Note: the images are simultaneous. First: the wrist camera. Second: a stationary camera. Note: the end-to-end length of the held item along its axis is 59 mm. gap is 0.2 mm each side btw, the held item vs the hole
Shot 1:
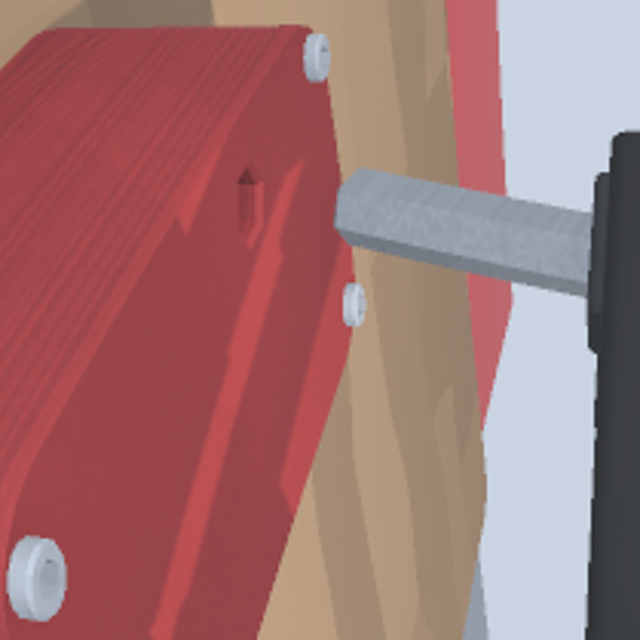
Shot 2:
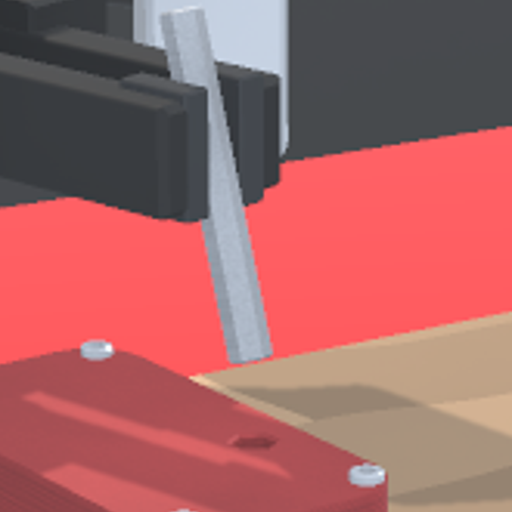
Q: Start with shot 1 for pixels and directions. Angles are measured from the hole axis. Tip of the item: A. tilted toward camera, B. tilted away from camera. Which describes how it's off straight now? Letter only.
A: B
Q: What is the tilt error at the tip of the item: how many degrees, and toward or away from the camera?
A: 14° away from the camera
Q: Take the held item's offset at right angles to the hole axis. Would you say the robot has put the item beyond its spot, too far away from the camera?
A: No
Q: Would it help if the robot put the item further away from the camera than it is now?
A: Yes
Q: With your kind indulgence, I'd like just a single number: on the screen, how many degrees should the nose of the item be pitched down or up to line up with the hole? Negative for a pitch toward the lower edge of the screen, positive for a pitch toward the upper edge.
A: -10°
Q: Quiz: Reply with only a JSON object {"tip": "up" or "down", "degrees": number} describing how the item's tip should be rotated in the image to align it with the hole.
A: {"tip": "down", "degrees": 10}
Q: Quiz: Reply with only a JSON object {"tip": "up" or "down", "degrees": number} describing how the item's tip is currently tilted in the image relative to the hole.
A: {"tip": "up", "degrees": 10}
